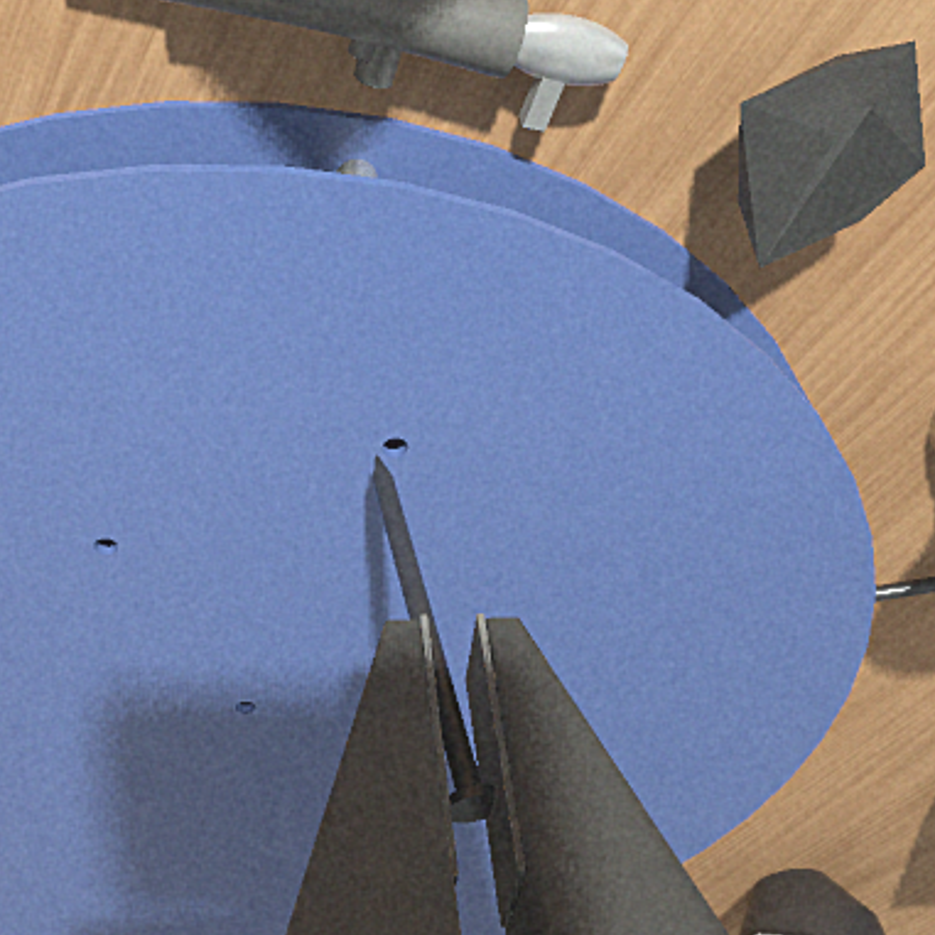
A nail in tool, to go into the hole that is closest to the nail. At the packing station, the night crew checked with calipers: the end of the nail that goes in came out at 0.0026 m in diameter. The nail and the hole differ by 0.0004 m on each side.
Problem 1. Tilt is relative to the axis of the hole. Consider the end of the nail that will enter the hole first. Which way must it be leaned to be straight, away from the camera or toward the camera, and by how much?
Away from the camera, 5°

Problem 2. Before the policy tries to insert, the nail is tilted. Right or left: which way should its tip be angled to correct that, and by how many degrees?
Right, 7 degrees

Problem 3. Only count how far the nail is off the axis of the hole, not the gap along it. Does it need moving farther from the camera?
Yes.

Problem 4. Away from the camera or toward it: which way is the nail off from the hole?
toward

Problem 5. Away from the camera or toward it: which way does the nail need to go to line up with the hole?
away

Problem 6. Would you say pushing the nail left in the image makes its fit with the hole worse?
Yes
